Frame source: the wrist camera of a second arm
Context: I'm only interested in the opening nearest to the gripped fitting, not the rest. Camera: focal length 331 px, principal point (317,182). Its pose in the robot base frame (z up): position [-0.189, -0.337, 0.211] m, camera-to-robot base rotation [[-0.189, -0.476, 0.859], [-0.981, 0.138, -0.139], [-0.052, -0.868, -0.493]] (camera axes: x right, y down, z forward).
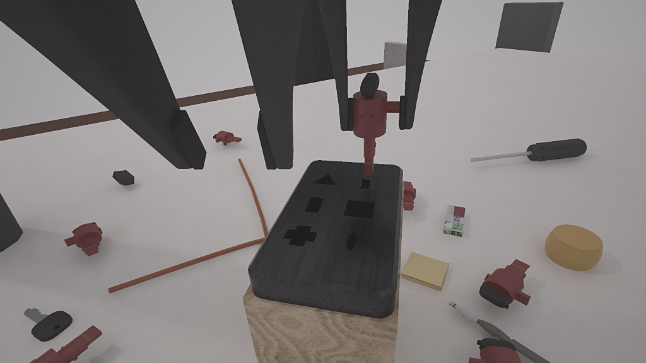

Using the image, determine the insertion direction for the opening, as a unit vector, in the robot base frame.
[0.00, 0.00, -1.00]
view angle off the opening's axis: 60 degrees
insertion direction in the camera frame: [0.05, 0.87, 0.49]
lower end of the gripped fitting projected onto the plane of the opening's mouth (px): (368,184)
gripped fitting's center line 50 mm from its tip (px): (370,81)
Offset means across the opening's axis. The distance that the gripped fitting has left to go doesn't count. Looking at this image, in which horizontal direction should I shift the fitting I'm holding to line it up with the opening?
To the left.
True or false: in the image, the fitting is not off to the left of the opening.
True
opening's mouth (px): (365,183)
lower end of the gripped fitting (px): (369,172)
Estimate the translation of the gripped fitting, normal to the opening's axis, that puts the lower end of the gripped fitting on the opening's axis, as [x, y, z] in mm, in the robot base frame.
[1.0, 1.7, 0.0]
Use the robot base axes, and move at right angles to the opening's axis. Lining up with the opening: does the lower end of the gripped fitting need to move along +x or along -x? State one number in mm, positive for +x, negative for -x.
1
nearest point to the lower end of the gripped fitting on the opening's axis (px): (365,171)
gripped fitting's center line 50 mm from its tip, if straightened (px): (371,81)
